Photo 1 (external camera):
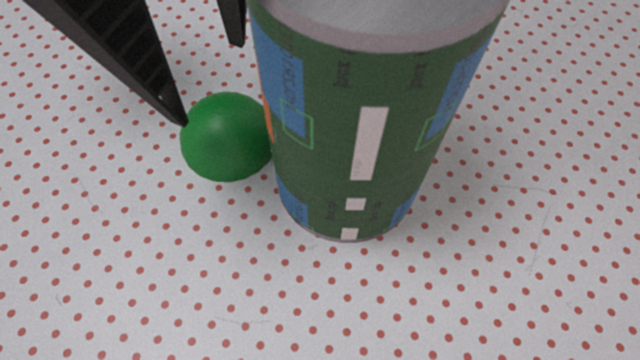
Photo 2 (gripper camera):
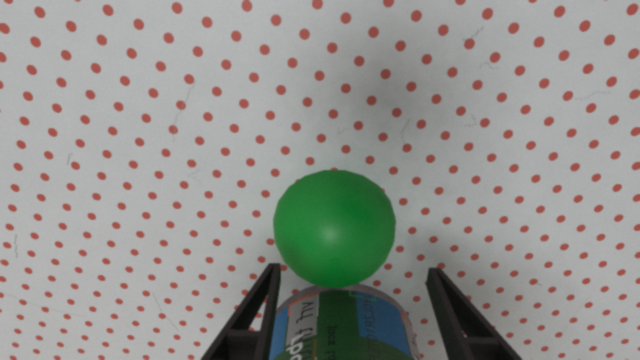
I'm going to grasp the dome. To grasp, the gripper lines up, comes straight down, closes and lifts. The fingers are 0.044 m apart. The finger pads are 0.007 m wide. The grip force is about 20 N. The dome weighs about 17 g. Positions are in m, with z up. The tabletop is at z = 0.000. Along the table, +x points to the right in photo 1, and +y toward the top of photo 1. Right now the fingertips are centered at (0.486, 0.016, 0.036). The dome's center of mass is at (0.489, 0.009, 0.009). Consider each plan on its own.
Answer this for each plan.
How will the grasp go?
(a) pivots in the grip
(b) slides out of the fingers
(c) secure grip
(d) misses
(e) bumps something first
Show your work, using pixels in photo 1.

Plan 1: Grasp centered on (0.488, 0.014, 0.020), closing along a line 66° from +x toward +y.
Open fingertips: (195, 143) and (244, 73)
Their height above the table: 0.020 m
Way in: clear.
The fingers overlap it by 0.004 m from their tips.
They meet a corner or a slope.
That's too steep for friction to hold.
Answer: b

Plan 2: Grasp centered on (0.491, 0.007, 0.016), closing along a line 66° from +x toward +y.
Open fingertips: (202, 162) and (250, 90)
Their height above the table: 0.016 m
Way in: clear.
The fingers overlap it by 0.008 m from their tips.
They meet a corner or a slope.
That's too steep for friction to hold.
Answer: b
